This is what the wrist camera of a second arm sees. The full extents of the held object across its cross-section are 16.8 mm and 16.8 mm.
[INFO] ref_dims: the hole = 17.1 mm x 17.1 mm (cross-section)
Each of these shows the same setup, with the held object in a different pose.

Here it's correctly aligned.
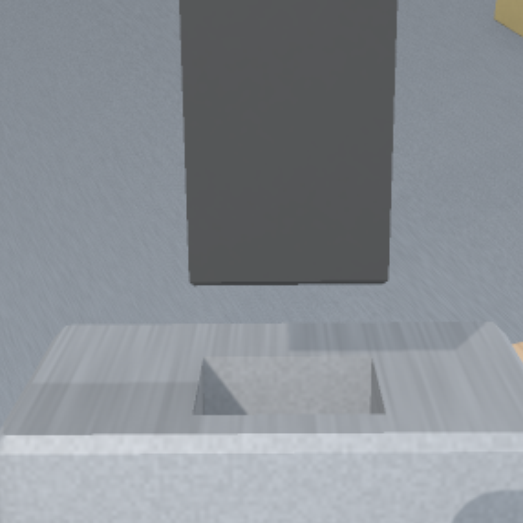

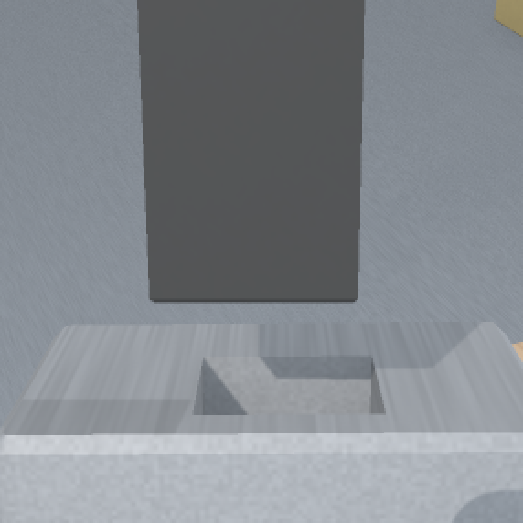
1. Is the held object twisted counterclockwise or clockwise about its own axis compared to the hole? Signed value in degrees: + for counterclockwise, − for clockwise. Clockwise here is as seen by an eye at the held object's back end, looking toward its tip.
-1.3

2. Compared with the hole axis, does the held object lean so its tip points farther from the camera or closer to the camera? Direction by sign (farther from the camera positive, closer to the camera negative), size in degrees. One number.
-3.0

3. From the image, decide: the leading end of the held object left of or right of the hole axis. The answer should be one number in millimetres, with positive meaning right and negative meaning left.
-2.7

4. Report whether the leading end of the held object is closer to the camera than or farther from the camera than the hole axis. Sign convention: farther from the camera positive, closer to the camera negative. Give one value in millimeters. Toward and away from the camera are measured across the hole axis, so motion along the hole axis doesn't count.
-5.3

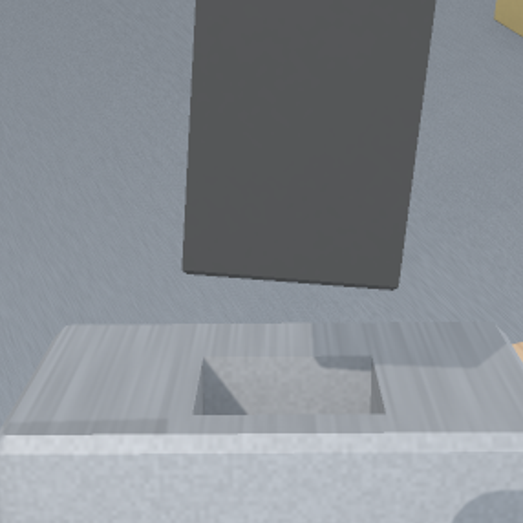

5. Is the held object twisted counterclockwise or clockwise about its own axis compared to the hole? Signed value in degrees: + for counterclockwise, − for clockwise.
0.0

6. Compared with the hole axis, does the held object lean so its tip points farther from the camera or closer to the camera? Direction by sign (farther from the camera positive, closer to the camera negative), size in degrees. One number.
+1.6

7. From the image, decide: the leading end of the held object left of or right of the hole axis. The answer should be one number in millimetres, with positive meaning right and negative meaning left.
+0.1

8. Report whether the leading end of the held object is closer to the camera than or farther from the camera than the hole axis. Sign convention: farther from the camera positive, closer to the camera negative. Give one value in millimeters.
-8.3
